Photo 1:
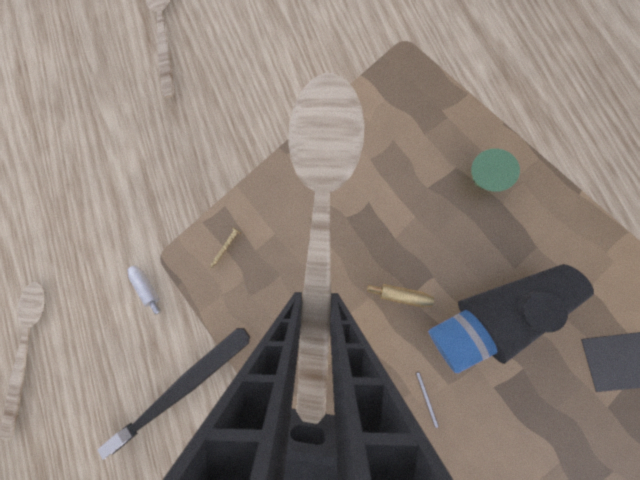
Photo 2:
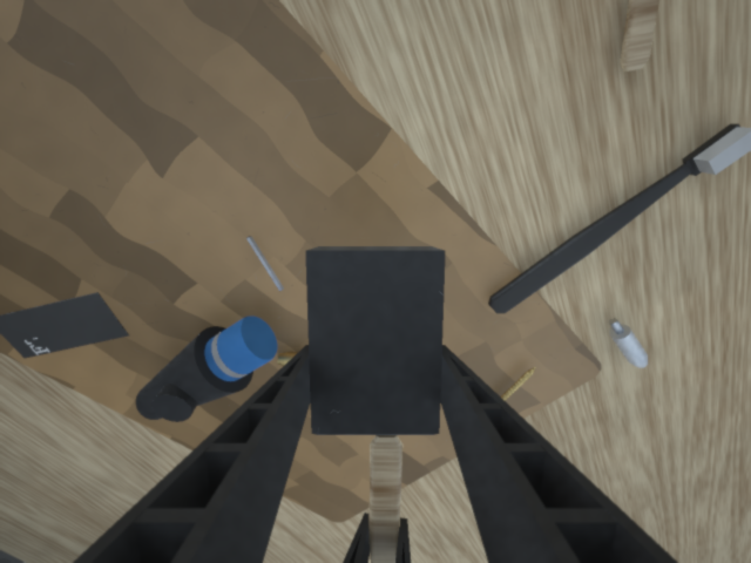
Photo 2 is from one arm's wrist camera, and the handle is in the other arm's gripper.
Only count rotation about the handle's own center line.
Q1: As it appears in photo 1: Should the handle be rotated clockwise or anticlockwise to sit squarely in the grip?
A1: anticlockwise
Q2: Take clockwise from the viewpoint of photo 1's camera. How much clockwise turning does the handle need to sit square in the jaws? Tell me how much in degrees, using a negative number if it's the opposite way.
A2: -9
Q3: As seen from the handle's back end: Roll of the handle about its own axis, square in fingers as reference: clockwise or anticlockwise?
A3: clockwise
